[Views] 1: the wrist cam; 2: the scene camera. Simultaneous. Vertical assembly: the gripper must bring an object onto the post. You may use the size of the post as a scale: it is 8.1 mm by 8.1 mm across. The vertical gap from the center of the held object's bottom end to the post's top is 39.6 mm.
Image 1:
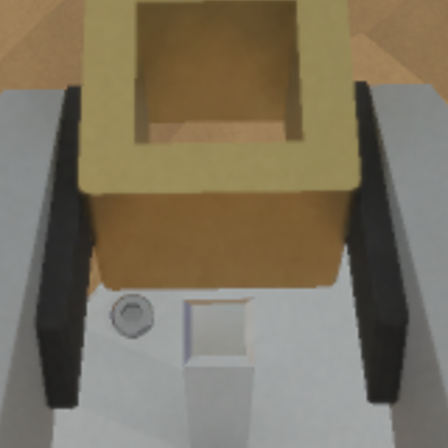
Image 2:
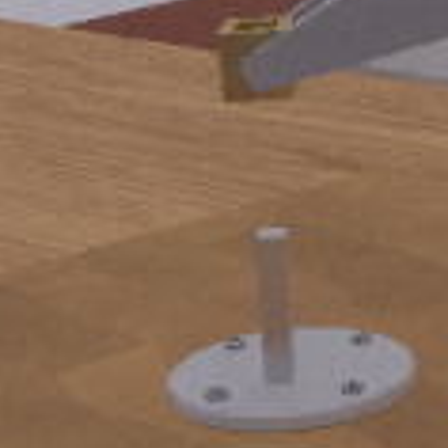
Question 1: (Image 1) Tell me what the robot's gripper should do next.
It's lined up and straight, so slide it straight on.
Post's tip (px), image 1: (218, 329)
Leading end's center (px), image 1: (217, 183)
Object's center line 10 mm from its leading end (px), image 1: (217, 129)
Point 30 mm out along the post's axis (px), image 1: (218, 226)
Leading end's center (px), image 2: (261, 93)
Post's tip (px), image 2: (270, 230)
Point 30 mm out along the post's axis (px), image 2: (263, 126)
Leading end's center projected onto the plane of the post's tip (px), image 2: (270, 230)
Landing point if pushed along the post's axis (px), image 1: (218, 329)
